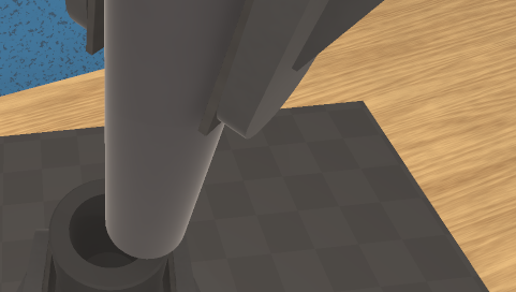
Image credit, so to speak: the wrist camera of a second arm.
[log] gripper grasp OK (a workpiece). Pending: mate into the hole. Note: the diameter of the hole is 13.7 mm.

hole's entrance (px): (109, 228)
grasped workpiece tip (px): (145, 220)
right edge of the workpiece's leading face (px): (185, 224)
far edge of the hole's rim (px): (113, 193)
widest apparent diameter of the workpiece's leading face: 81 px
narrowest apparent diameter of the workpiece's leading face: 73 px
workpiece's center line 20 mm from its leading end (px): (156, 153)
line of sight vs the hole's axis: 27°
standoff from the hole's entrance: 3.5 mm
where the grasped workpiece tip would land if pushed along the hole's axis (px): (143, 230)
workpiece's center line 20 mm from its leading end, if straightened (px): (156, 143)
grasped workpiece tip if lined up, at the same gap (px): (110, 218)
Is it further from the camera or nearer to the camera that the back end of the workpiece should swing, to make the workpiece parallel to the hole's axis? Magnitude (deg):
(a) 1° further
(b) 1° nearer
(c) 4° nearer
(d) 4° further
d
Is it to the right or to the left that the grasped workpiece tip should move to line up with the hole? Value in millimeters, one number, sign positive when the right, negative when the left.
-5.6
